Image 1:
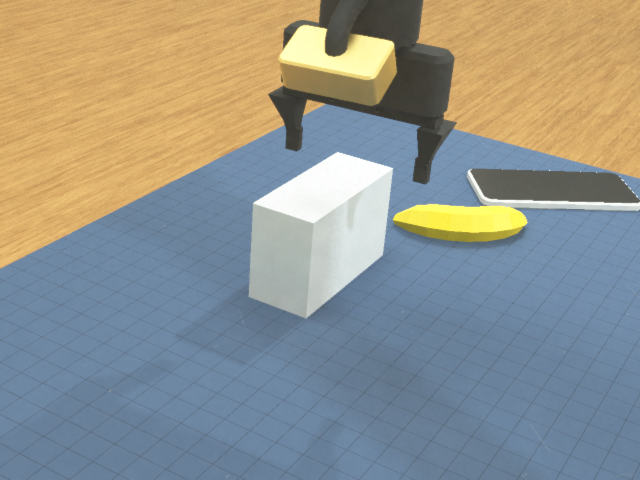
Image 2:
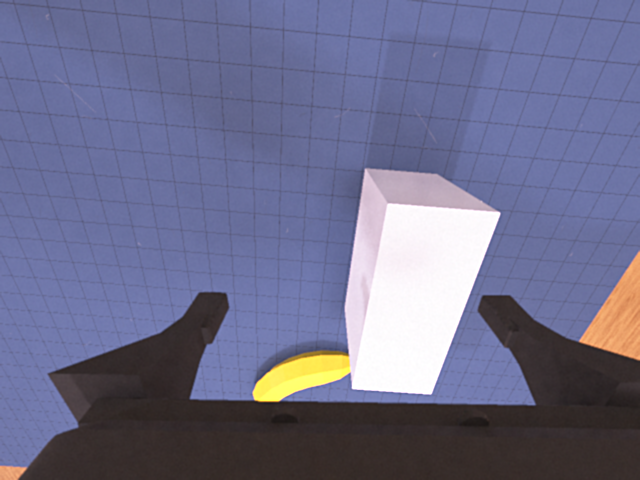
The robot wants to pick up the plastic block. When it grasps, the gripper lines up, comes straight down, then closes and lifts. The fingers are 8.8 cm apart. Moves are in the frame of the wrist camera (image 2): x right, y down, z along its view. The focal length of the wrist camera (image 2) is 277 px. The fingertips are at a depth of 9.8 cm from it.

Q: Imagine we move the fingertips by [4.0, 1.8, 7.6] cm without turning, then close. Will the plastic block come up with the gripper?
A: Yes.

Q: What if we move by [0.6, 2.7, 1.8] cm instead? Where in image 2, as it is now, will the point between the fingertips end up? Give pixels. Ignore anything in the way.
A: [362, 357]

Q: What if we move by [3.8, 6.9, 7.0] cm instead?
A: [402, 389]

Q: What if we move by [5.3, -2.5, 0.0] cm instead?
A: [503, 229]

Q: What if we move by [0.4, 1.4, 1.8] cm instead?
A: [356, 325]
